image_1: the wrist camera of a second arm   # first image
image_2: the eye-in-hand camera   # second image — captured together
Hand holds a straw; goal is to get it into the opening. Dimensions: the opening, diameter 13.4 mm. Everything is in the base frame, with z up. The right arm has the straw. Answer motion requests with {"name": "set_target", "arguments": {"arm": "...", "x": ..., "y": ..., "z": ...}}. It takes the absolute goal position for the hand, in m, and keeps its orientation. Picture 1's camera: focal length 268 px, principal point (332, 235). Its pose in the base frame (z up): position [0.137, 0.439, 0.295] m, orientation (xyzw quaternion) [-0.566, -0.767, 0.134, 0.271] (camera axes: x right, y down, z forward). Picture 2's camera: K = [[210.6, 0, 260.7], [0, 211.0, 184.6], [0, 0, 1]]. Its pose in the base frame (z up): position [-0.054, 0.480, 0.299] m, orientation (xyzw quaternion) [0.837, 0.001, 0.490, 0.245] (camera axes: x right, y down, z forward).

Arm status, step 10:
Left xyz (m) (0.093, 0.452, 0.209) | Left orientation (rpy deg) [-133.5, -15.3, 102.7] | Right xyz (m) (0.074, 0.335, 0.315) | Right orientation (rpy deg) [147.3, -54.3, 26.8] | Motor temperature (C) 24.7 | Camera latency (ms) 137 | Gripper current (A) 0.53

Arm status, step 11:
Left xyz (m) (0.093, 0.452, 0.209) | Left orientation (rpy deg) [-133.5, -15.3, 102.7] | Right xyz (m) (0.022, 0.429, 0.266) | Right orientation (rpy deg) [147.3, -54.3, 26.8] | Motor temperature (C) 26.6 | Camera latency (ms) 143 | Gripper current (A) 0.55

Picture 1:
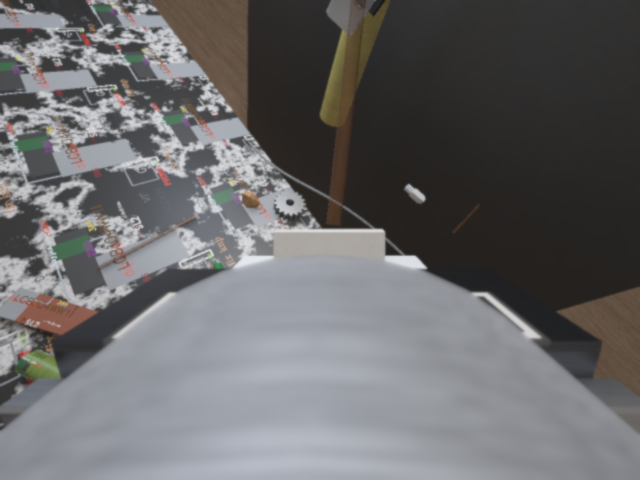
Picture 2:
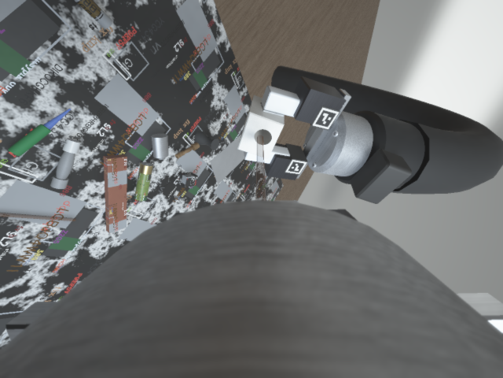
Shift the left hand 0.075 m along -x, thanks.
{"name": "set_target", "arguments": {"arm": "left", "x": 0.018, "y": 0.452, "z": 0.209}}
